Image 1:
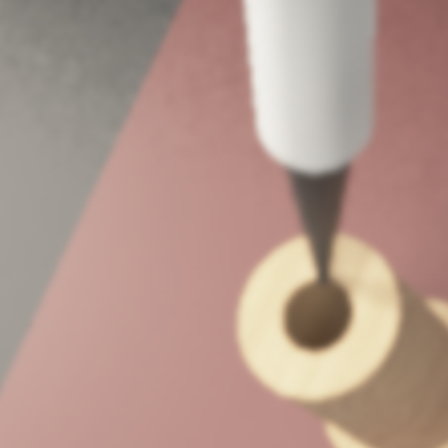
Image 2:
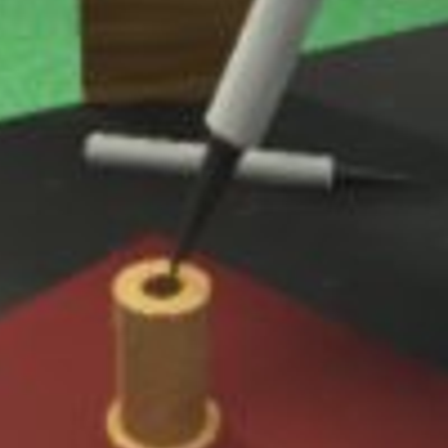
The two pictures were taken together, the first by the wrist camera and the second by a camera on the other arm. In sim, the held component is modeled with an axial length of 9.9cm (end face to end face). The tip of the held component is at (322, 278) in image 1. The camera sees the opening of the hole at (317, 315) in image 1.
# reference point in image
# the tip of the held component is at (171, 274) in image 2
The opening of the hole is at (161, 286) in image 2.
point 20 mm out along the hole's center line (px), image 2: (161, 177)
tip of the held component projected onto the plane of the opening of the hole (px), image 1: (324, 279)
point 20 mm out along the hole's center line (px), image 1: (232, 246)
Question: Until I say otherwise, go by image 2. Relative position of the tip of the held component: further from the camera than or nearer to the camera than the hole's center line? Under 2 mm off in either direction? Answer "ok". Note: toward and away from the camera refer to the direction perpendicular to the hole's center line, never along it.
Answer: further
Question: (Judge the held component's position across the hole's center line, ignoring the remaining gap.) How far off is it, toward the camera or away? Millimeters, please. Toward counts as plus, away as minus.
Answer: -3 mm
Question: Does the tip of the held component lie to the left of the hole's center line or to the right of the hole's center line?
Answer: right
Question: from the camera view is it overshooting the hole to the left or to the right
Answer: to the right
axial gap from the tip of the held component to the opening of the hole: 0 mm
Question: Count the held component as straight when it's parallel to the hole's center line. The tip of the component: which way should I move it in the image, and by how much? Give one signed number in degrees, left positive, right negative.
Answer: -20.5°
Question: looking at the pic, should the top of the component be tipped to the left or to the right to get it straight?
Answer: left
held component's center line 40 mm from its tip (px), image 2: (265, 56)
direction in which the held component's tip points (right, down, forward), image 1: [0.00, 0.30, 0.95]
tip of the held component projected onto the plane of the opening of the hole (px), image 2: (171, 276)
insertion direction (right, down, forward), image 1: [0.33, 0.16, 0.93]
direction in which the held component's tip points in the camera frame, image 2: [-0.35, 0.84, 0.41]
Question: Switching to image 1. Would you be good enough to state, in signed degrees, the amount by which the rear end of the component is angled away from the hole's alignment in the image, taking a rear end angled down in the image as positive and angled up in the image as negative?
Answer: -8.1°
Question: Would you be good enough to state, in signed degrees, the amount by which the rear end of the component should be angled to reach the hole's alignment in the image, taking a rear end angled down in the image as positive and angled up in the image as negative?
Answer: +8.1°
